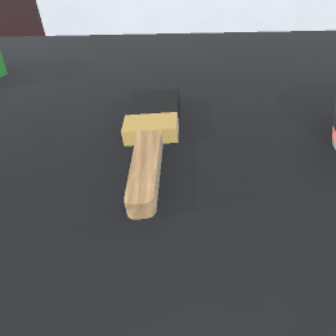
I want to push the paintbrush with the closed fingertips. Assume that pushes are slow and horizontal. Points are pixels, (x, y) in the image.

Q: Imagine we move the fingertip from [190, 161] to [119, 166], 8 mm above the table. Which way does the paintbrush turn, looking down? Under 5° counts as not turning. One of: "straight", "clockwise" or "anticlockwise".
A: clockwise
